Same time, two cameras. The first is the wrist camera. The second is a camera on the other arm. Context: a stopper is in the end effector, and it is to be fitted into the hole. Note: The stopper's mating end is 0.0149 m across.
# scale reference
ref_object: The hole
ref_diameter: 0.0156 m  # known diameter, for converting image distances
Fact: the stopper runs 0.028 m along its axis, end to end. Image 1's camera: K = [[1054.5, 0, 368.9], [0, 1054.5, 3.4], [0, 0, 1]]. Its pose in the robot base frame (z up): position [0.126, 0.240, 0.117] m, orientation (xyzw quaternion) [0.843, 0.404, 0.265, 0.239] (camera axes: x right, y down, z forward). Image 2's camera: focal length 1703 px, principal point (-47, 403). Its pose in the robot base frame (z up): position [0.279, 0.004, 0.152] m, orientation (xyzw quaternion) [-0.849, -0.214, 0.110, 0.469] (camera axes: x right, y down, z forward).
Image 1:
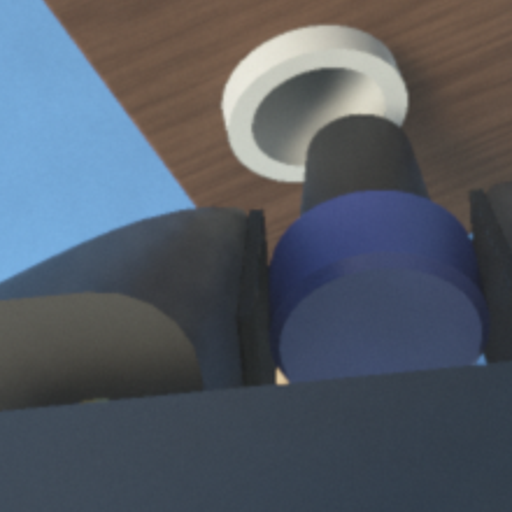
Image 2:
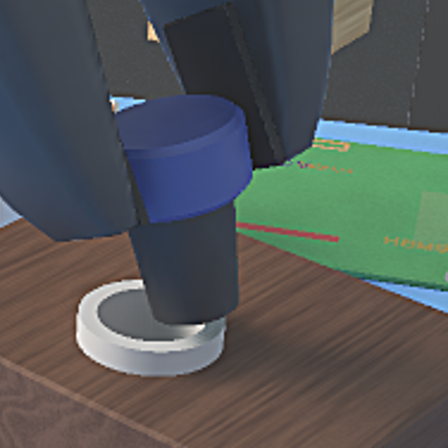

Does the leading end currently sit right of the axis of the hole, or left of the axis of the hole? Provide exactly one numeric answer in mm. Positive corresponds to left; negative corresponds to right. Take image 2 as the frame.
-6.0
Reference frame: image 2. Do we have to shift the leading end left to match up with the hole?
Yes
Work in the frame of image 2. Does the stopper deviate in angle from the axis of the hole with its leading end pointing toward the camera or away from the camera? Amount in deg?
2° toward
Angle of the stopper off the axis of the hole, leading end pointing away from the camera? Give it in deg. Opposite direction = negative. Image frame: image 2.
-2
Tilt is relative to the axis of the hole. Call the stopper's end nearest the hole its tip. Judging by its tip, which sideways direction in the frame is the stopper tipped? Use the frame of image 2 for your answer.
Right
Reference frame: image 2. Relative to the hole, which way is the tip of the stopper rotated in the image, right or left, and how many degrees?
Right, 14 degrees
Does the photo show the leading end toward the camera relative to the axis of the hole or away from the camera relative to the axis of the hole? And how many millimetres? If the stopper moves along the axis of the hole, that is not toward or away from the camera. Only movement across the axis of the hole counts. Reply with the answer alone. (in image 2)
1.3 mm toward
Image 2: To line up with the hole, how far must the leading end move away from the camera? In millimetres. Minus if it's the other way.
+1.3
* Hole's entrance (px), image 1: (319, 118)
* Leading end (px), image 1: (359, 156)
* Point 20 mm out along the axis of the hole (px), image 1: (363, 258)
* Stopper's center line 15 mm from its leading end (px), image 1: (370, 247)
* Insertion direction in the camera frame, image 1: [-0.25, -0.62, 0.75]
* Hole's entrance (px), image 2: (151, 314)
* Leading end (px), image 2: (195, 305)
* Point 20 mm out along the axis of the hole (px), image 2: (163, 186)
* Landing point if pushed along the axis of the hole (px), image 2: (193, 322)
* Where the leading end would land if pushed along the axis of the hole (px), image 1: (353, 140)
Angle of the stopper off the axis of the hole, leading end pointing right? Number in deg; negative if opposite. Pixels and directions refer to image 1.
+8
